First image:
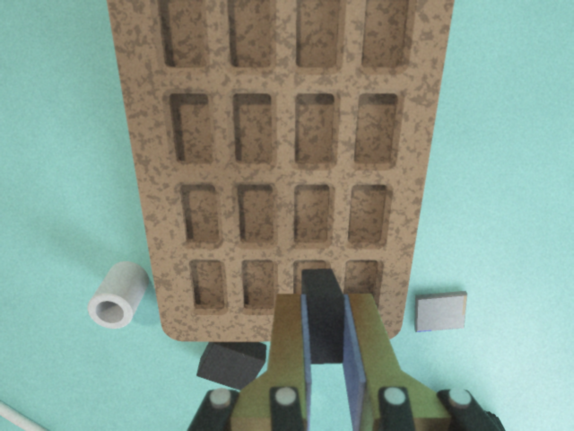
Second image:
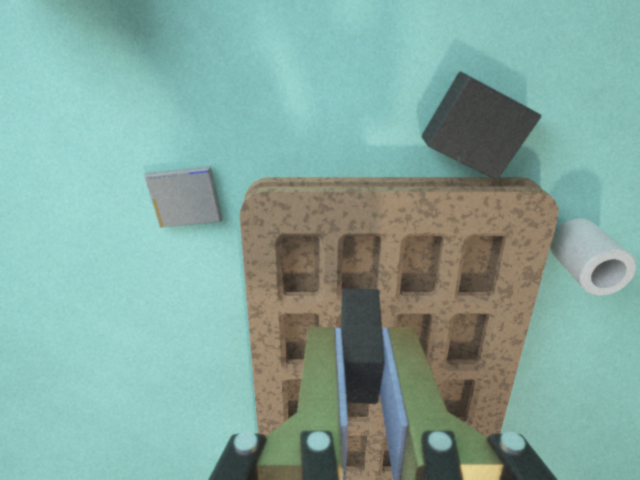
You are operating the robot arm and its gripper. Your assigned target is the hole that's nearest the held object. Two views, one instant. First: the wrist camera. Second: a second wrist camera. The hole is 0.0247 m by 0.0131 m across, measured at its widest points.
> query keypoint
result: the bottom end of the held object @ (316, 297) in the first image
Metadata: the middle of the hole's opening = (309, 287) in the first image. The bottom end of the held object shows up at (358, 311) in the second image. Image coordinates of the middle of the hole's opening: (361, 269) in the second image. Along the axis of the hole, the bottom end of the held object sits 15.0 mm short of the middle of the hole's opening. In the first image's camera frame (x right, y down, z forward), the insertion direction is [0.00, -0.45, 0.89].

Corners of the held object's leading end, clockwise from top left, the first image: (302, 269), (331, 269), (330, 325), (302, 325)
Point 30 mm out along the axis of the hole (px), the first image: (313, 340)
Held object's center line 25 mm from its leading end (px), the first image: (325, 329)
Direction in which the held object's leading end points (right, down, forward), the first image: [-0.04, -0.20, 0.98]
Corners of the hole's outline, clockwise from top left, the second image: (343, 238), (382, 238), (378, 299), (341, 299)
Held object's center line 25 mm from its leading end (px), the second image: (361, 380)
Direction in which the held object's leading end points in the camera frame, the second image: [0.04, -0.68, 0.73]
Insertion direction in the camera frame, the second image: [0.00, -0.47, 0.88]
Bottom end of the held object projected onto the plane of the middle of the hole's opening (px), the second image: (355, 285)
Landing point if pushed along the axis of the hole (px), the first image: (314, 274)
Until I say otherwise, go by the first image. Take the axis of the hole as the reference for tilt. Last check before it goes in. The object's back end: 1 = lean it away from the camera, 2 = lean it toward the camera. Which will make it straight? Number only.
1
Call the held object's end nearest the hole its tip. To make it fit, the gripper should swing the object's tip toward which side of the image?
Right
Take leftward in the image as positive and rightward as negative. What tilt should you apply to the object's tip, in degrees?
-4°
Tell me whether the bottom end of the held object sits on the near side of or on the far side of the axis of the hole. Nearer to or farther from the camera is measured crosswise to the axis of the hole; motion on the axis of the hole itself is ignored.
Near side
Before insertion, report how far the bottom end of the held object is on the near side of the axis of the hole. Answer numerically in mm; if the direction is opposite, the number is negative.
6.3
